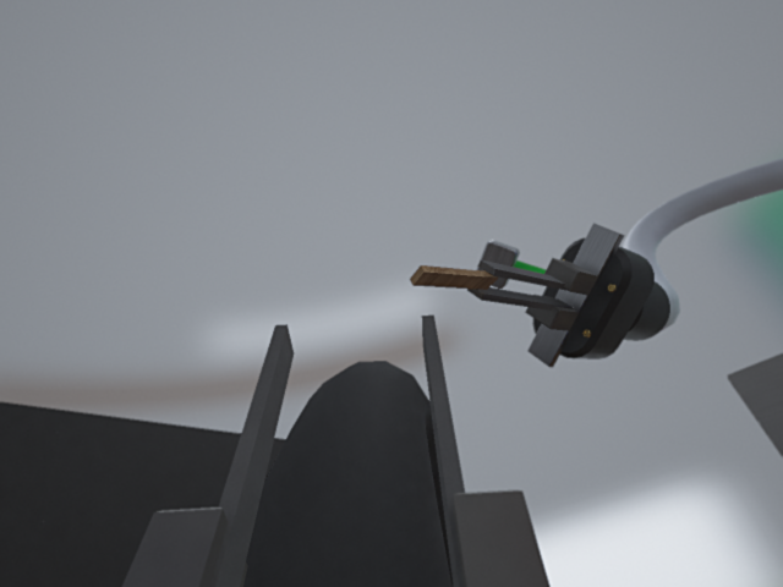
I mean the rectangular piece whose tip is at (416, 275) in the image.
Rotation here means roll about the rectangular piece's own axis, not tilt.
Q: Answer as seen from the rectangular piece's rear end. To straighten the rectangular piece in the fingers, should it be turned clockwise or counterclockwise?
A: clockwise

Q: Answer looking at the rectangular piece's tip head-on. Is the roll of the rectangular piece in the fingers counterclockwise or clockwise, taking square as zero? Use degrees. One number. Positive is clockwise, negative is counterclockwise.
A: 25

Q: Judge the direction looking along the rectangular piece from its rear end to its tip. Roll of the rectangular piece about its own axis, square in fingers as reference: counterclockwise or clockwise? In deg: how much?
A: counterclockwise, 25°

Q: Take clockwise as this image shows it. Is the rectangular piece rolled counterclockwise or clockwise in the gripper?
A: clockwise

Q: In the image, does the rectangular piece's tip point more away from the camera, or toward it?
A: toward
